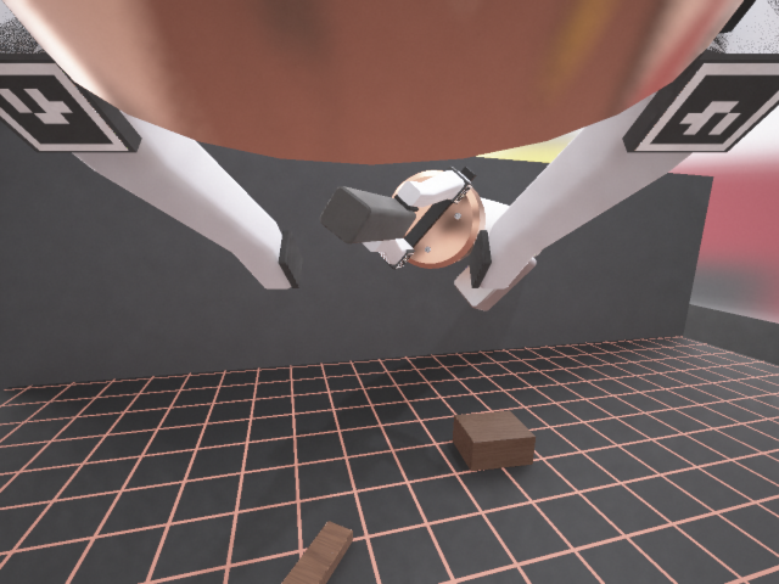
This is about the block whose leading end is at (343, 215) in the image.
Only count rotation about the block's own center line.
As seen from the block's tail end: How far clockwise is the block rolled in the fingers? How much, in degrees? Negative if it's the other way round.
6
